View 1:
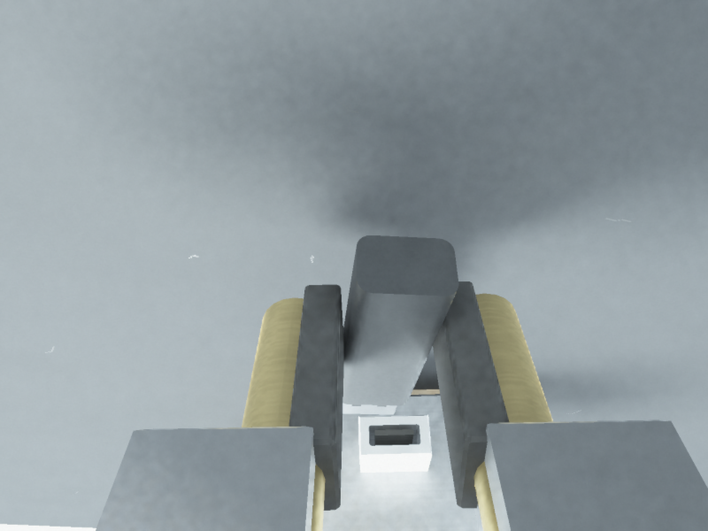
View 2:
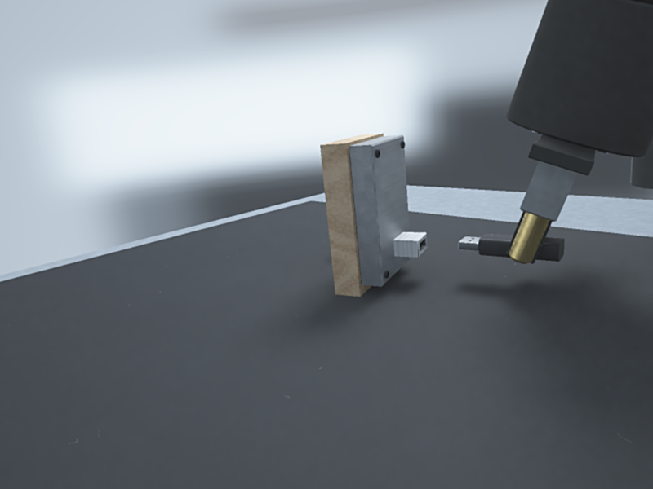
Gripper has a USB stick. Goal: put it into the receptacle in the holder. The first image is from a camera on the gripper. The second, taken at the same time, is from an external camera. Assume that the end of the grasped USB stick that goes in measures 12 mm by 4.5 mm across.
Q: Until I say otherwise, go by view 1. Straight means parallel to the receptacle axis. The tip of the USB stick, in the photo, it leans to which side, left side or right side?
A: left

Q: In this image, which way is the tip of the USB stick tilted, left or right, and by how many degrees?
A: Left, 7 degrees

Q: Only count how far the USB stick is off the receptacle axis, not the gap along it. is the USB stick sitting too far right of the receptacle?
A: no
